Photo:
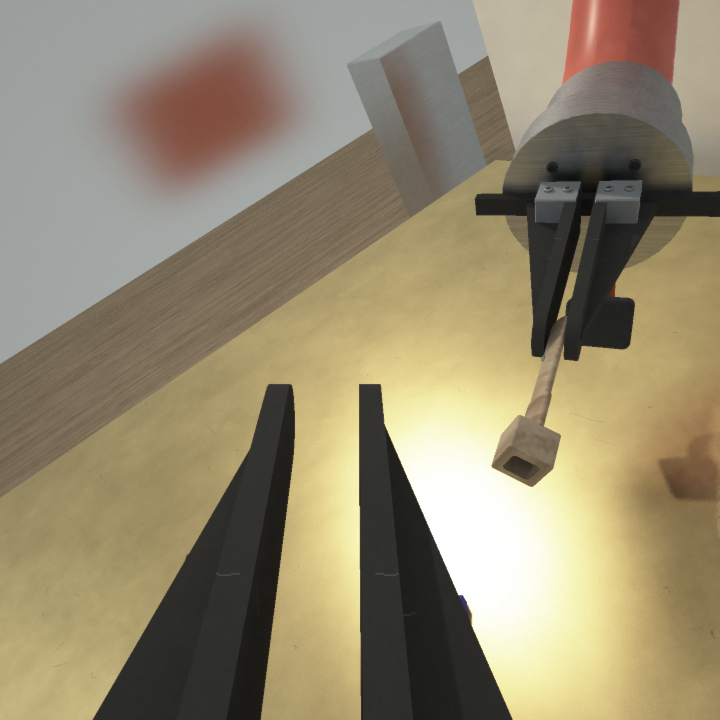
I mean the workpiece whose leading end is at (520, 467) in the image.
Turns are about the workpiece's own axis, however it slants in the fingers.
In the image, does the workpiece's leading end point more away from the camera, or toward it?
Toward

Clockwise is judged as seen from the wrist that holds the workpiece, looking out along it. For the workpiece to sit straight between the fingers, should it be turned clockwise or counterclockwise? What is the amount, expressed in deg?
28° clockwise
